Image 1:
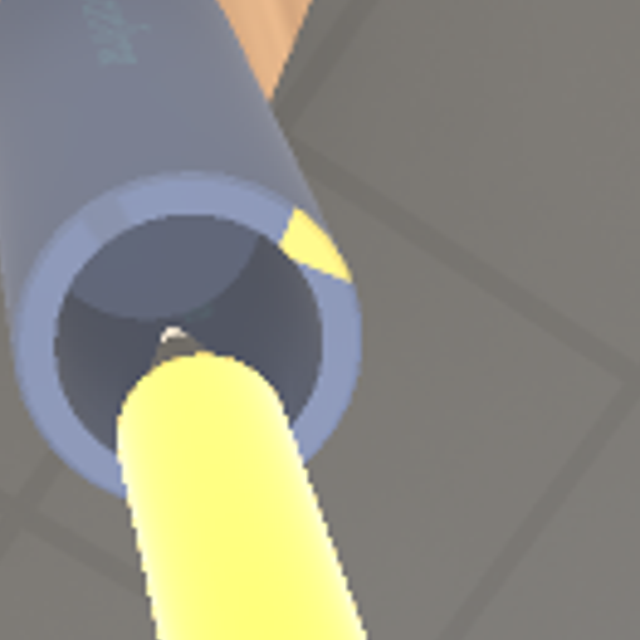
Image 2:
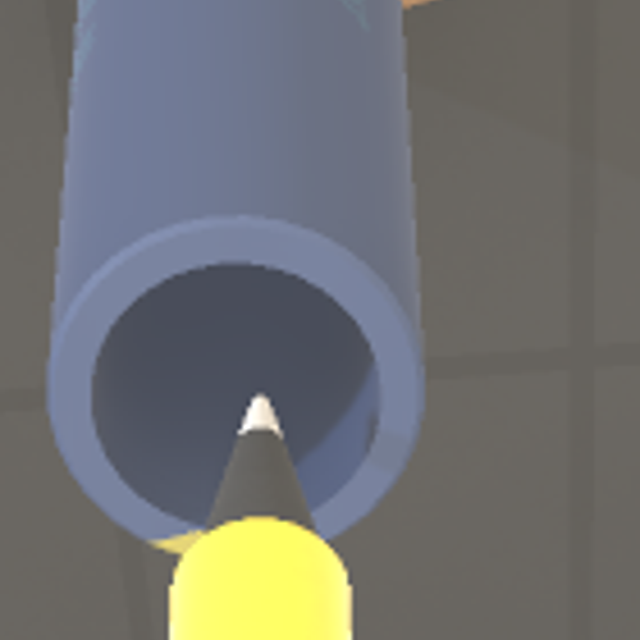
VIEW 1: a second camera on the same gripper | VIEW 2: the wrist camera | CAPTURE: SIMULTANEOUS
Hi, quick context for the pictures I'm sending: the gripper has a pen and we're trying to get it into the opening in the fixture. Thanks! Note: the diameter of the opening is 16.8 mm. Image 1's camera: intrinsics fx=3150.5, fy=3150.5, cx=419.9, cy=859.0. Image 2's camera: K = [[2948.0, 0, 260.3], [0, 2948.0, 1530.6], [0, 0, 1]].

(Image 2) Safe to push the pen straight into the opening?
Yes. It's lined up and straight, so slide it straight in.
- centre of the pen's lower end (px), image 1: [172, 333]
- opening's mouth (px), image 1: [189, 346]
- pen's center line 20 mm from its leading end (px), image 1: [204, 442]
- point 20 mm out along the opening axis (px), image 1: [222, 456]
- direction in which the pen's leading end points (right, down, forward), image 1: [-0.16, -0.45, 0.88]
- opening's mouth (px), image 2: [236, 402]
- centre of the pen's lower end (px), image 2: [260, 403]
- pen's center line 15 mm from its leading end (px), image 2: [260, 555]
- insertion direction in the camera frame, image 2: [0.00, -0.79, 0.62]
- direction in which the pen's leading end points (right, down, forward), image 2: [0.00, -0.79, 0.62]
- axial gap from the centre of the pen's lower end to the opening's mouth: 0.2 mm
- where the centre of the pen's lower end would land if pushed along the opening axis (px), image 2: [260, 402]
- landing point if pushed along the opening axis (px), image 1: [172, 333]
